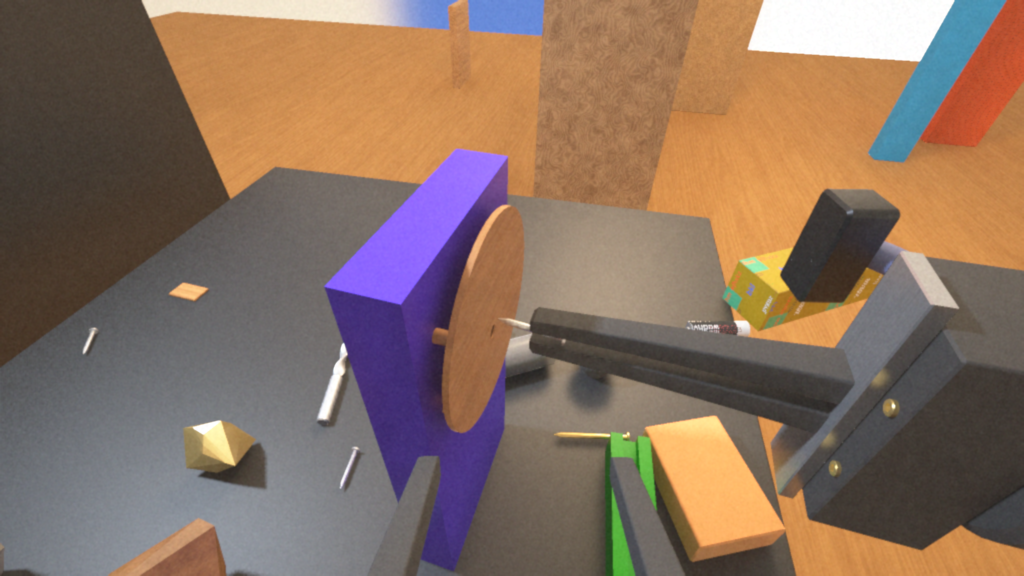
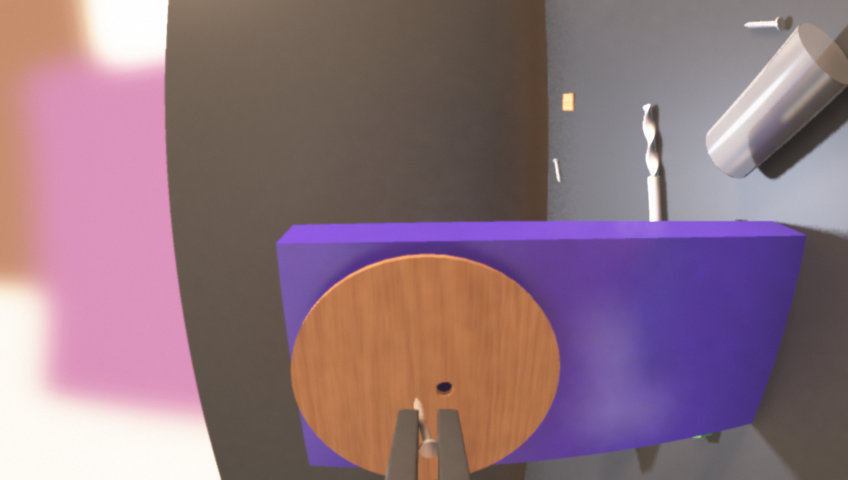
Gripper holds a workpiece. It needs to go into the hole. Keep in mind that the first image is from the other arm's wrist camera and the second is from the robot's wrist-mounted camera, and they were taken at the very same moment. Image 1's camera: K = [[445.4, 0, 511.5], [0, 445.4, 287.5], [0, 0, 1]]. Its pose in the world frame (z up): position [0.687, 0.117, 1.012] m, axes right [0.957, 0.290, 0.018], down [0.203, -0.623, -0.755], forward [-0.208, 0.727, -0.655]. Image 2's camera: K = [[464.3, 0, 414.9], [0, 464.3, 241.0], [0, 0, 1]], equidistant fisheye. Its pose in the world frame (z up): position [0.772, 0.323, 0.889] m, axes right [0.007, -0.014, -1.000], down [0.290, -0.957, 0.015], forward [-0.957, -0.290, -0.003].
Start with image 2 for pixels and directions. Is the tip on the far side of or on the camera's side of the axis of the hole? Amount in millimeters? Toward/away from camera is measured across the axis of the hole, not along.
Far side, 1.0 mm
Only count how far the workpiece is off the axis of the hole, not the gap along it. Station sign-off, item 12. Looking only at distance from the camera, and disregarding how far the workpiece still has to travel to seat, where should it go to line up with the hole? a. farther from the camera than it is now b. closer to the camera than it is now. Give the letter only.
b
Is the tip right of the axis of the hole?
No
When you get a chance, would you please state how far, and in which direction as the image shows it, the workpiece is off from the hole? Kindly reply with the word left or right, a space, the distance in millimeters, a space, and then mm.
left 9.4 mm
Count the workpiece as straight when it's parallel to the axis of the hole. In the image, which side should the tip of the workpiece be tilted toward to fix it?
Right
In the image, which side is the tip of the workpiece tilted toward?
Left
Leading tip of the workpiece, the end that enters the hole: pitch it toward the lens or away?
Toward the lens
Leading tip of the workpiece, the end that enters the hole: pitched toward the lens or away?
Away
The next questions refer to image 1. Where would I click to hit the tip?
(498, 319)
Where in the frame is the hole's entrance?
(492, 331)
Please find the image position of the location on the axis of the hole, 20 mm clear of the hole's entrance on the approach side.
(540, 342)
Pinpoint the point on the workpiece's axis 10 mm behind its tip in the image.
(523, 326)
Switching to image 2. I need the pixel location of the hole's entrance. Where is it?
(444, 389)
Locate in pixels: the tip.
(416, 398)
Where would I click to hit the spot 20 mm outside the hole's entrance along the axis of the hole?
(448, 427)
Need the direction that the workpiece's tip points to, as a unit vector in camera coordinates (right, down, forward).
[-0.14, -0.24, 0.96]
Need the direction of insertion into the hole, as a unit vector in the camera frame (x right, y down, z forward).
[-0.01, -0.29, 0.96]
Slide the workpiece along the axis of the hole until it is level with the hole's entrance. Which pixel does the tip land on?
(416, 393)
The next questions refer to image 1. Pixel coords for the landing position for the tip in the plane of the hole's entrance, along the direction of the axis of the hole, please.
(491, 317)
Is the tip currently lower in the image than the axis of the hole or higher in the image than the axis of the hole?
Higher
